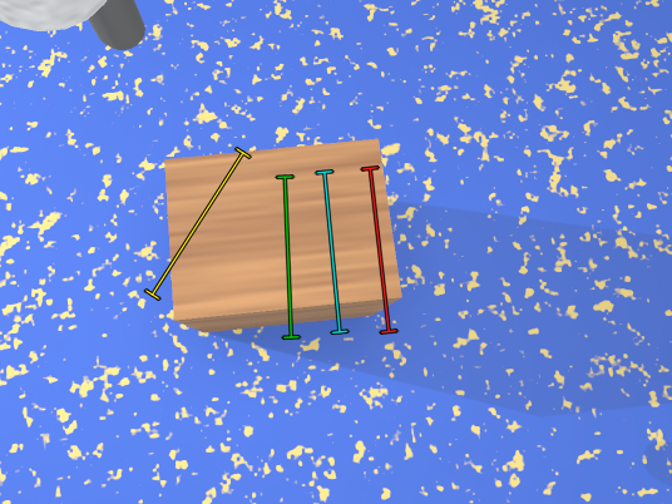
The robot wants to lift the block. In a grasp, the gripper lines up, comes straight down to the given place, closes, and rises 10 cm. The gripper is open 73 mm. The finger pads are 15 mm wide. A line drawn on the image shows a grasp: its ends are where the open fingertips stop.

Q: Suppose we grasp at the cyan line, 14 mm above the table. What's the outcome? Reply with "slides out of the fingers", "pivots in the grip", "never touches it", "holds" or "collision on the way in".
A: holds
